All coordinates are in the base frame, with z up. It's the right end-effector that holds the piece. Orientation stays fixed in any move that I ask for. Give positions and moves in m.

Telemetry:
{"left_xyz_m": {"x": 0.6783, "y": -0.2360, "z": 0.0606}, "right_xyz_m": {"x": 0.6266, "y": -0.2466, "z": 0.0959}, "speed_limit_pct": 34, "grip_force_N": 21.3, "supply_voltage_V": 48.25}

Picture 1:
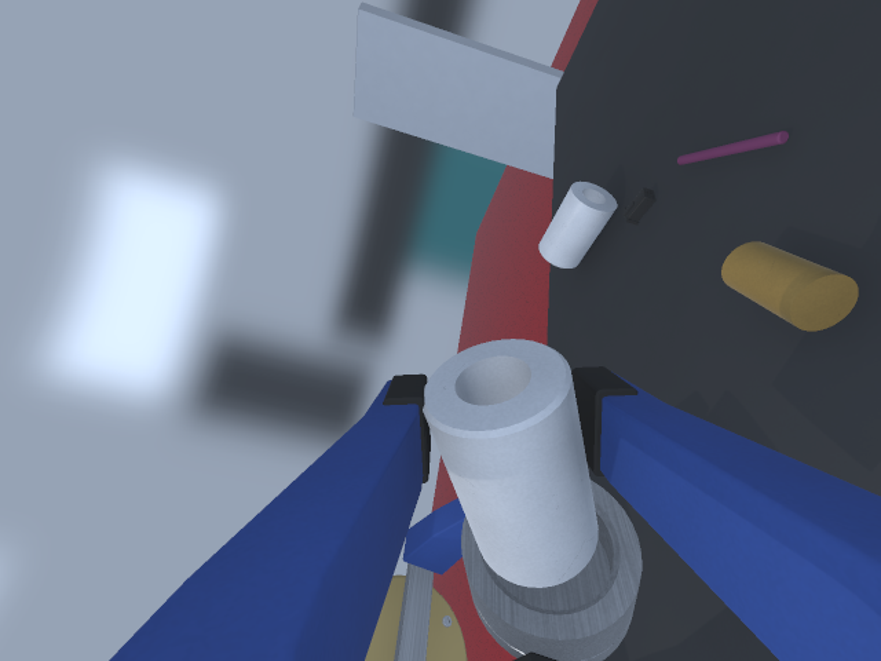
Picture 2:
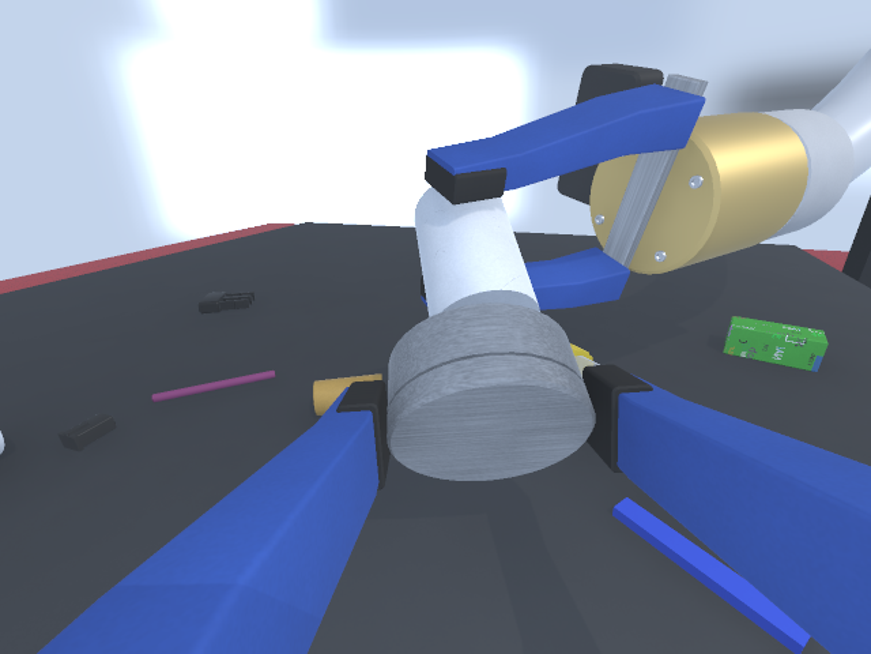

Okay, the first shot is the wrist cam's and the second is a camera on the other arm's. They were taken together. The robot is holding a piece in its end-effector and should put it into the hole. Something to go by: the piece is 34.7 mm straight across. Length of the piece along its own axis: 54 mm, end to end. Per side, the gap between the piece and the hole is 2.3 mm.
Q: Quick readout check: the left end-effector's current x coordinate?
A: 0.6783
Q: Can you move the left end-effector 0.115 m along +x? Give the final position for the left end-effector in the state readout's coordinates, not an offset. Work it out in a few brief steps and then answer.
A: Now at {"x": 0.6783, "y": -0.2360, "z": 0.0606}
Move by {"x": 0.1150, "y": 0.0000, "z": 0.0000}
x: 0.6783 + 0.1150 = 0.7933
y: -0.2360 + 0.0000 = -0.2360
z: 0.0606 + 0.0000 = 0.0606
Answer: {"x": 0.7933, "y": -0.2360, "z": 0.0606}
